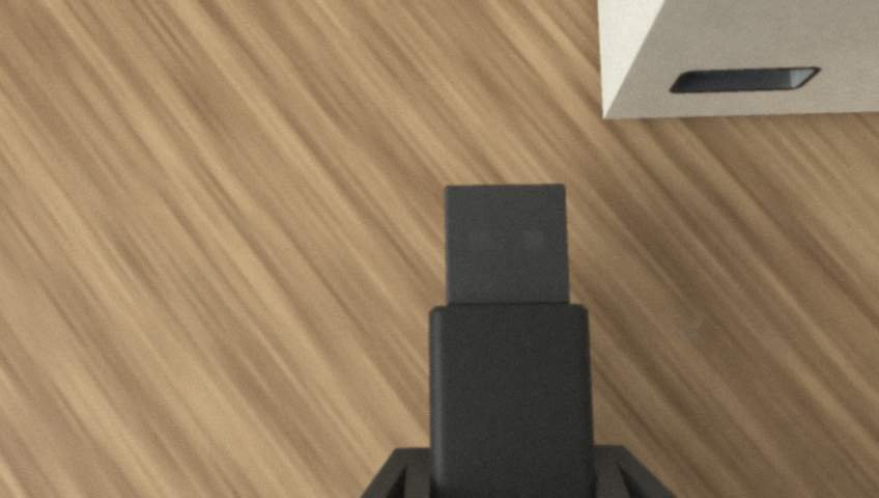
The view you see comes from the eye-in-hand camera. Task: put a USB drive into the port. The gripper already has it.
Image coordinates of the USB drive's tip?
[503, 189]

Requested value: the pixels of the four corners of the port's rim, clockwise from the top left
[686, 72], [816, 68], [794, 87], [673, 91]

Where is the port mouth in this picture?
[742, 80]

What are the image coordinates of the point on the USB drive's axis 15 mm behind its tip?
[507, 337]

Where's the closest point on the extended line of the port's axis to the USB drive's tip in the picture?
[750, 184]

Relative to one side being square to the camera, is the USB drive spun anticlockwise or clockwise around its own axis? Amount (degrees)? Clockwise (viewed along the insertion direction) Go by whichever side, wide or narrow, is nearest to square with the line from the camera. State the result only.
4° clockwise

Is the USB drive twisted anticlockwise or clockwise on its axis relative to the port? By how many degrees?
2° clockwise

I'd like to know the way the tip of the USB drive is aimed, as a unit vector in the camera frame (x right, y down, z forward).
[-0.01, -0.99, 0.15]

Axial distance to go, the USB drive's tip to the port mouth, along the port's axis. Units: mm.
10.9 mm

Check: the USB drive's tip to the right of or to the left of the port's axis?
Left

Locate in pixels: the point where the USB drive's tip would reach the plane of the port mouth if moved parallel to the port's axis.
[500, 86]

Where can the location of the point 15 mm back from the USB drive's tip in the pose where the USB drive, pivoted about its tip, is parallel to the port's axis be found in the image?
[507, 337]
